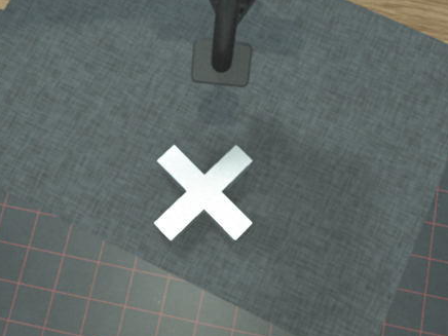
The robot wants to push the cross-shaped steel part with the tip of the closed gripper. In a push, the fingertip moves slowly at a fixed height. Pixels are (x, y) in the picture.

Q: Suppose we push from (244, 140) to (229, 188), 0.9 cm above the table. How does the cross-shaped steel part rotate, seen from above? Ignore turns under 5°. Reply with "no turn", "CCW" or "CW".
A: CW
